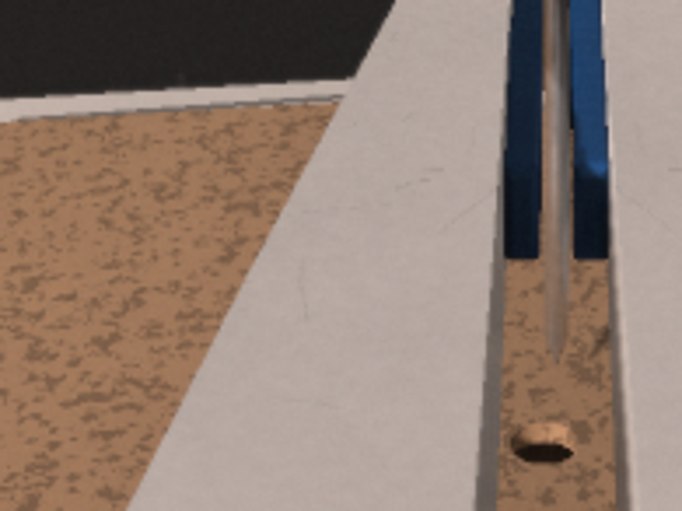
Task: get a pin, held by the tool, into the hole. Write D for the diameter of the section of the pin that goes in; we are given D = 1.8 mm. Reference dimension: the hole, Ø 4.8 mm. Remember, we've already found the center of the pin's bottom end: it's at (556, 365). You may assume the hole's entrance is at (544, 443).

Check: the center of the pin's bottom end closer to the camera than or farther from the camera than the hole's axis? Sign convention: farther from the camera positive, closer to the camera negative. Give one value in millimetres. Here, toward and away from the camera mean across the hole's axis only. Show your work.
Tip at (556, 365), hole at (544, 443)
Gap along the axis ≈ 2.4 mm
Pushed straight in, it lands at (556, 395)
Its miss has a component of 47.6 px farther from the camera
Scale that way ≈ 8.45 px/mm
Offset = 47.6 / 8.45 = 5.6 mm
=> 5.6
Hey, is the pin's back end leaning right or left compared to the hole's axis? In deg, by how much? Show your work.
Tip at (556, 365)
20 mm back along its center line: (556, 106)
If it were straight, that would be at (556, 106)
The difference has a component of 0.1 px right
At about 14.43 px/mm, that's 0.1 / 14.43 = 0.0 mm
Its back end leans asin(0.0 / 20) = 0° that way
=> 0°
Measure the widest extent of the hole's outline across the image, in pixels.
69
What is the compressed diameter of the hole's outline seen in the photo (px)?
42
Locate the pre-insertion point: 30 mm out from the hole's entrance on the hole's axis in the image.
(544, 37)
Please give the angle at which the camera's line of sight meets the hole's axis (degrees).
56
